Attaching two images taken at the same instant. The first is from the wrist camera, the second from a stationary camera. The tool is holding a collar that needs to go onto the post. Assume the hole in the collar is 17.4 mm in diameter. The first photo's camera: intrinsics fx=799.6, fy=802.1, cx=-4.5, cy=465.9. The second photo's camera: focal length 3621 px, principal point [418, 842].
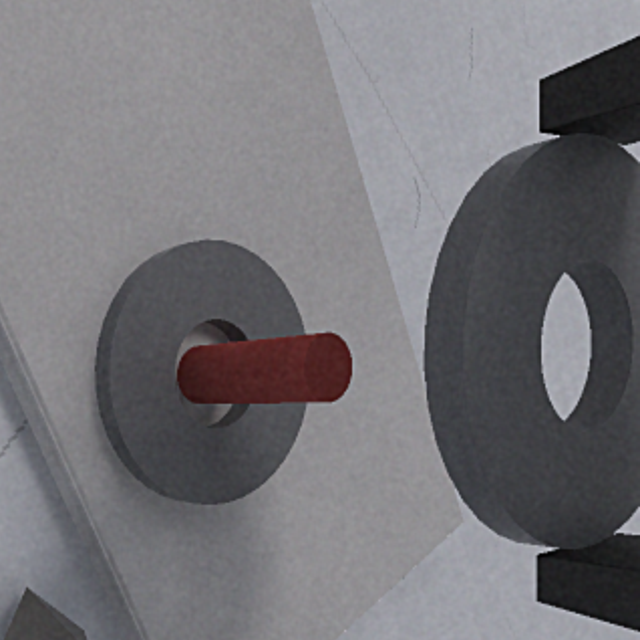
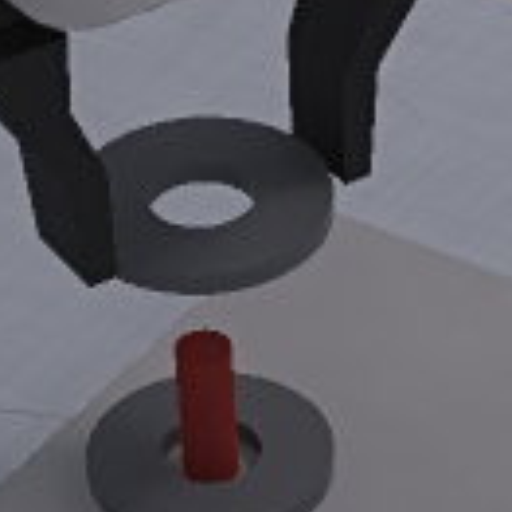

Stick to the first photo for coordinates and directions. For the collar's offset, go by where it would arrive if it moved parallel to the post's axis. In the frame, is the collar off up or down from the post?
up
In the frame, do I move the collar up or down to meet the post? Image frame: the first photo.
down
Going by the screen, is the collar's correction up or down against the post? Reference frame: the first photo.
The correction is down on the screen.
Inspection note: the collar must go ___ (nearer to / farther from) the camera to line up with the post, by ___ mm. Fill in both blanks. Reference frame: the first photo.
Nearer to, 1.5 mm
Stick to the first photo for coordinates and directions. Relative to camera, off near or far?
Far
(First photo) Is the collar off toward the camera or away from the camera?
away from the camera
